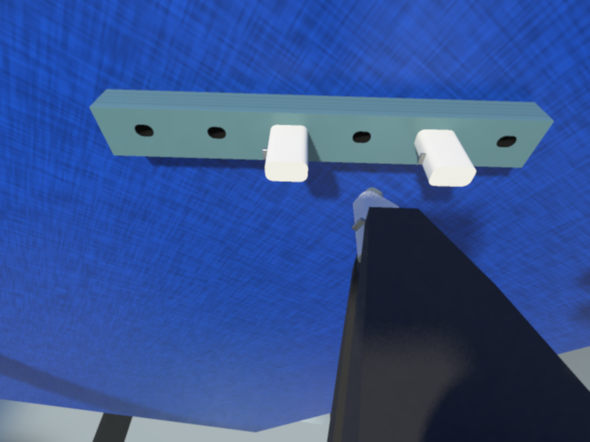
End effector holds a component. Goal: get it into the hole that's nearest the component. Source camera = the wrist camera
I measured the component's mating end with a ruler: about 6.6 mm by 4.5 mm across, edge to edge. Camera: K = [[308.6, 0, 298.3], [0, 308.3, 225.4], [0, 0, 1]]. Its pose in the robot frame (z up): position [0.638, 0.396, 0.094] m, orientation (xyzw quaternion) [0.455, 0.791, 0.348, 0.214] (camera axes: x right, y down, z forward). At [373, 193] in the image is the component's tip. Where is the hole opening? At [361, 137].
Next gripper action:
Tilt the component's tail end 6° away from the camera, pivoting on its tip. Roll it 29° counterclockwise, as seen from its tail end. Move the component 3.2 mm toward the camera. Then slide it straight in.
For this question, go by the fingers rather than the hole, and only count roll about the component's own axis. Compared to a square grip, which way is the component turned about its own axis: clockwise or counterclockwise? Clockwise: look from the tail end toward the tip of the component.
Clockwise
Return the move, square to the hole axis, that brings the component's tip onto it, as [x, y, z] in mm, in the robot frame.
[-2.0, -2.5, 0.0]
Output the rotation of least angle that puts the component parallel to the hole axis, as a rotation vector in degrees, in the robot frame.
[-5, 3, 0]
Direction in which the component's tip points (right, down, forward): [0.07, -0.68, 0.73]
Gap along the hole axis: 30.5 mm
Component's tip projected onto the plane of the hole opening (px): [363, 143]
